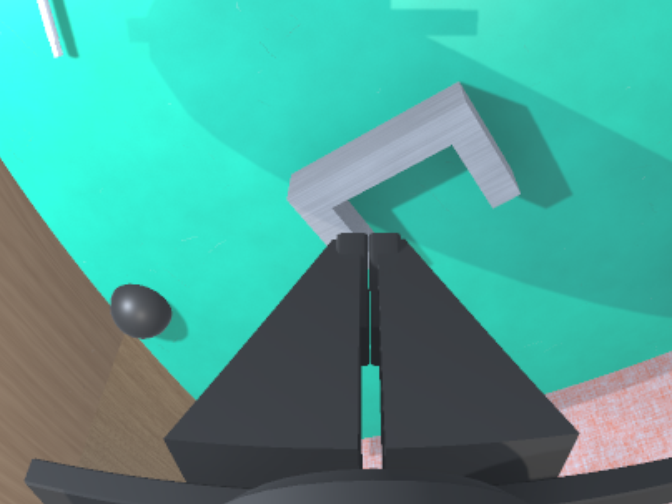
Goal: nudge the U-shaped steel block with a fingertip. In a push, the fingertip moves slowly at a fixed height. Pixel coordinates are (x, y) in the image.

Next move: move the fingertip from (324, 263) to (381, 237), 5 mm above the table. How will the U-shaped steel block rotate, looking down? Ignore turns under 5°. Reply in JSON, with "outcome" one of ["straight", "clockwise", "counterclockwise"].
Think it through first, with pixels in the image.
In the image, it goes mostly right.
The center of mass is at (395, 173). Projected to the push's height, it's at (395, 166).
The push's line passes below the center of mass.
Pushing right, below the center of mass, turns it counterclockwise.
Answer: {"outcome": "counterclockwise"}
